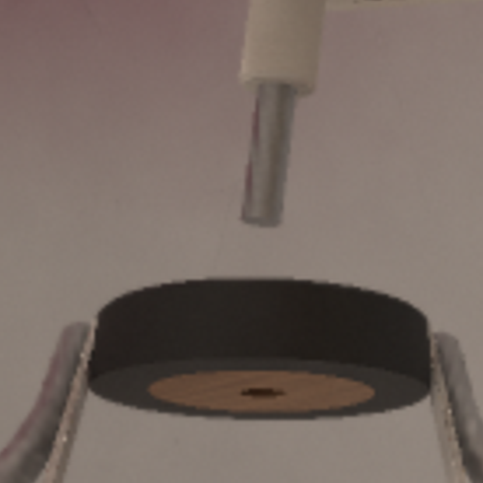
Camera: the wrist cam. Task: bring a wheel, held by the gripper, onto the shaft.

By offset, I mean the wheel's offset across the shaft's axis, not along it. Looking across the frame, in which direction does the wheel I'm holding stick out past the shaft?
To the right.
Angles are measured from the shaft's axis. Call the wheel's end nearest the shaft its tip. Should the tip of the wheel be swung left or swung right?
It should be swung right.
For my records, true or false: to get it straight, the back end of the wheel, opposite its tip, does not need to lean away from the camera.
False
